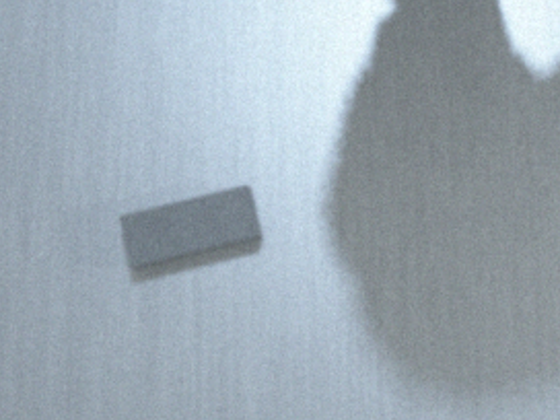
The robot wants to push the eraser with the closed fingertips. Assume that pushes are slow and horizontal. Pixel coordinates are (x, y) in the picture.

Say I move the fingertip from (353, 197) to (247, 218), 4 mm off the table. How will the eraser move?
It slides along with almost no turn.
